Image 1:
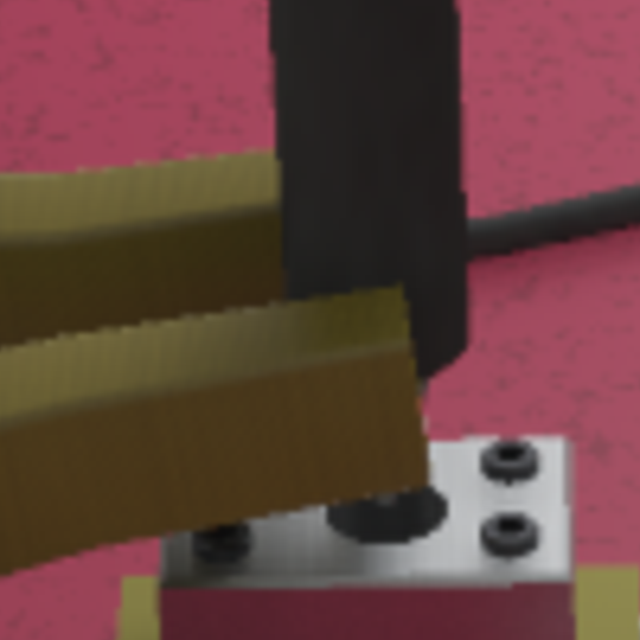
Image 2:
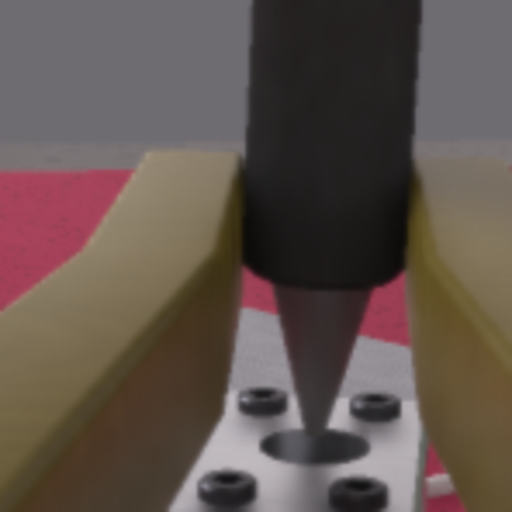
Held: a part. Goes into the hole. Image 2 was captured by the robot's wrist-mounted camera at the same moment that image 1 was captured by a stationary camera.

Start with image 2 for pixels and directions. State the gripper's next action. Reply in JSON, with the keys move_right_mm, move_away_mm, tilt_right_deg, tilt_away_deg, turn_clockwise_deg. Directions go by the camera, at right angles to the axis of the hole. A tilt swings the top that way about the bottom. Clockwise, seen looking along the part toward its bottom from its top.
{"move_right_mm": 0.1, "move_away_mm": 0.0, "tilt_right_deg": -2, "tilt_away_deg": 0, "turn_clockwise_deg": 0}
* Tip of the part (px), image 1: (386, 497)
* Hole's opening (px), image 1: (387, 510)
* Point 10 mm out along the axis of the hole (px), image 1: (382, 414)
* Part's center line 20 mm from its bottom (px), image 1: (377, 305)
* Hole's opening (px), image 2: (314, 446)
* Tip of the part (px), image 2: (314, 433)
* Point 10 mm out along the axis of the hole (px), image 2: (317, 346)
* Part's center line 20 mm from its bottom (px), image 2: (325, 231)
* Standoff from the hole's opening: 1.3 mm
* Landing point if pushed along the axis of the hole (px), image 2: (314, 446)
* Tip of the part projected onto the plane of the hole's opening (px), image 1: (387, 510)
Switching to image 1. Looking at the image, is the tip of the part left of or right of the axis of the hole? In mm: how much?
0.0 mm
